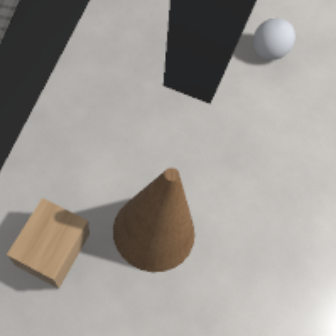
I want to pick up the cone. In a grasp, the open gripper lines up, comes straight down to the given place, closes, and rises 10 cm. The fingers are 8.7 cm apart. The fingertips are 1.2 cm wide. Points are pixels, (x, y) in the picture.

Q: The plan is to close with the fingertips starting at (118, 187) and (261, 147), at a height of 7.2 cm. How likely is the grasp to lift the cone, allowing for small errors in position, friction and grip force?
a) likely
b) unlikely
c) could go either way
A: c
